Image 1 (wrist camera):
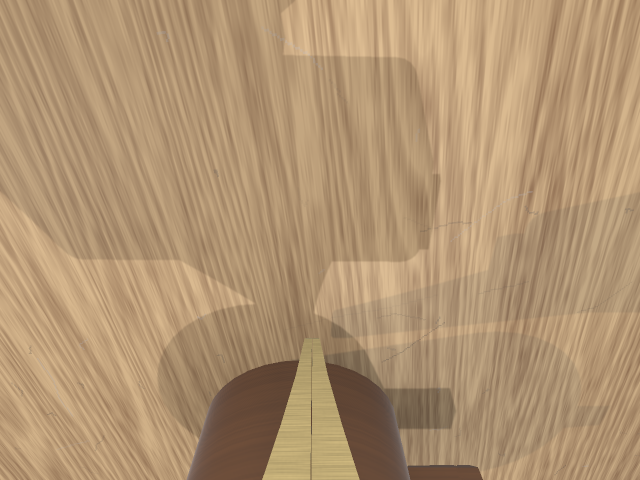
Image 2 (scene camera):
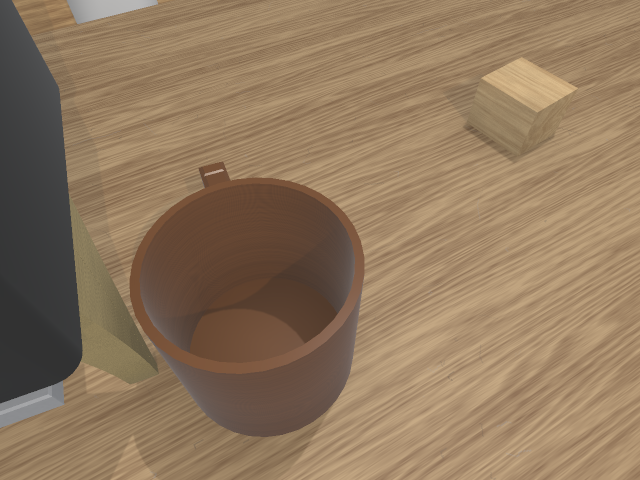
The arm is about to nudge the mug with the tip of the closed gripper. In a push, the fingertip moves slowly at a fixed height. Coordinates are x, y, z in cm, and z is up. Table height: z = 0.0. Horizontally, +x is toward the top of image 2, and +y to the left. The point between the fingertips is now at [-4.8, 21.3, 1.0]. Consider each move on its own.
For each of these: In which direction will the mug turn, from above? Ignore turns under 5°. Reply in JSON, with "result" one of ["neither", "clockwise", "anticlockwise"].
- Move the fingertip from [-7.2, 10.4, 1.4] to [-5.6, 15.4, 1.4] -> {"result": "clockwise"}
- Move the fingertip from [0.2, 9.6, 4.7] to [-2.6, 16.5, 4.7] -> {"result": "neither"}
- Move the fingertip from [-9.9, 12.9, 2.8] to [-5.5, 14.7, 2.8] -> {"result": "neither"}
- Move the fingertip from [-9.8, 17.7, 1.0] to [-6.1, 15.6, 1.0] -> {"result": "anticlockwise"}
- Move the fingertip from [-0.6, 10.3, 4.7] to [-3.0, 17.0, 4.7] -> {"result": "neither"}
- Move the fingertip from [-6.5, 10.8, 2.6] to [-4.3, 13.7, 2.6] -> {"result": "neither"}
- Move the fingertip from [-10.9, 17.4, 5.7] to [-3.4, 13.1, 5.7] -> {"result": "anticlockwise"}
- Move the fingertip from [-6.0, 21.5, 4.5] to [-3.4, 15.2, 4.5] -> {"result": "anticlockwise"}
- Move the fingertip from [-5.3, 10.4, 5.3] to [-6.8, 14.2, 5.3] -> {"result": "clockwise"}
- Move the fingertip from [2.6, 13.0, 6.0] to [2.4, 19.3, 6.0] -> {"result": "anticlockwise"}
